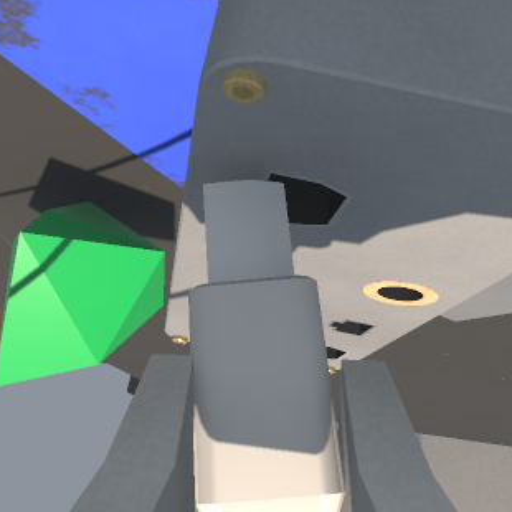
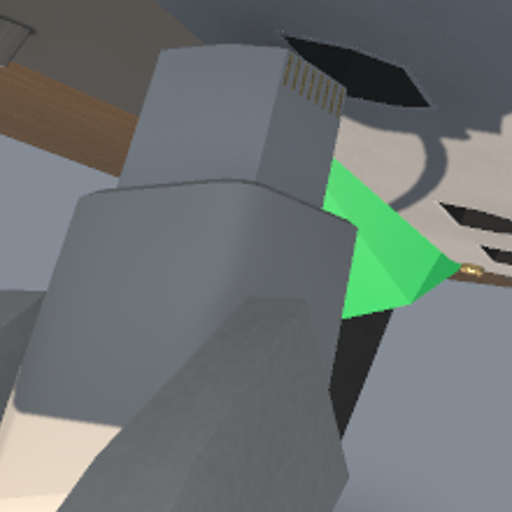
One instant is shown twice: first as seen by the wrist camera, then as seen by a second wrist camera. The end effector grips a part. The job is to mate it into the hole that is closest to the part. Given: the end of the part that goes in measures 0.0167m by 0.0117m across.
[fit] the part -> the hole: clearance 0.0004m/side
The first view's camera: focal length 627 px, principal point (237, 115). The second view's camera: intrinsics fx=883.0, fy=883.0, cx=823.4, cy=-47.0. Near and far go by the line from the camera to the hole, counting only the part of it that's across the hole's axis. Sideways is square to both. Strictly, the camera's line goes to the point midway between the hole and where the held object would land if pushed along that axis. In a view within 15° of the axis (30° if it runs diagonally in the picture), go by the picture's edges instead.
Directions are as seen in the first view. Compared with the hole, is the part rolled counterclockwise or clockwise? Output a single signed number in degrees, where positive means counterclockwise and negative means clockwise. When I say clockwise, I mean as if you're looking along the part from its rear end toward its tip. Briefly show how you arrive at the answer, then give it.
Across its tip, its midline runs from (209, 203) to (283, 196)
Matched to the hole, that would run from (209, 201) to (282, 199)
So it's rolled about 11° counterclockwise
So: 11
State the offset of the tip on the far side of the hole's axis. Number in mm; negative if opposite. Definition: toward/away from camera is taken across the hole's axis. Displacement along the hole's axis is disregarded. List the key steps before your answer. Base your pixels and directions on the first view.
The first view: tip at (246, 200), hole at (299, 203)
The second view: tip at (267, 72), hole at (364, 77)
Let g be the gap along the axis, d the offset away from the first view's camera, and s the offset to the right in the first view
s ≈ -8.4 mm
In the first view it looks 0.6 mm out along the axis: 0.91 g + 0.41 d + 0.02 s = 0.6
In the second view it looks -9.1 mm across the axis (right is positive): 0.52 d + 0.85 s = -9.1
Solving: g = 2.5 mm, d = -3.8 mm
So: -3.8
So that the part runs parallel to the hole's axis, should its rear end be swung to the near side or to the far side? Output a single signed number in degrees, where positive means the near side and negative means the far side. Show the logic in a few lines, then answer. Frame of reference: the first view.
If it were straight, the part would be seen about 66° from end-on
It's seen about 68° from end-on
Its rear end leans 68 - 66 = 2° to the far side, so its tip points to the near side
So: 2
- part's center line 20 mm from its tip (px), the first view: (257, 333)
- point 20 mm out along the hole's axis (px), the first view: (283, 328)
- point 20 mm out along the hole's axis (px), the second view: (280, 253)
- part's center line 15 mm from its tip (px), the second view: (232, 209)
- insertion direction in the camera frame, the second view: [0.16, -0.84, 0.52]
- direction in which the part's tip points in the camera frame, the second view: [-0.07, -0.87, 0.50]
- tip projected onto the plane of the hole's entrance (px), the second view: (278, 51)
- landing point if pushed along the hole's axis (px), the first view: (248, 185)
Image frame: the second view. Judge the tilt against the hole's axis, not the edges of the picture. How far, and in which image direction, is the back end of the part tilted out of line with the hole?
12° to the right
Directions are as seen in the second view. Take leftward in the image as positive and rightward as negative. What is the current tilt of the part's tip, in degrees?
12°
